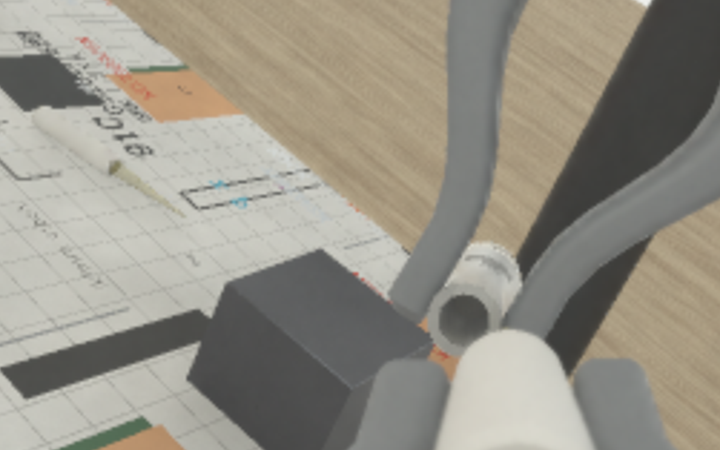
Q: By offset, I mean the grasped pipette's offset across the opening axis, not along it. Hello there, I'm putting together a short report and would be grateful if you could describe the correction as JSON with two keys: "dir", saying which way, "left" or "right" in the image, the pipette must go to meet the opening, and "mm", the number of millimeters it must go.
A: {"dir": "left", "mm": 7}
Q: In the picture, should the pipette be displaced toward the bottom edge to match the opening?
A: No
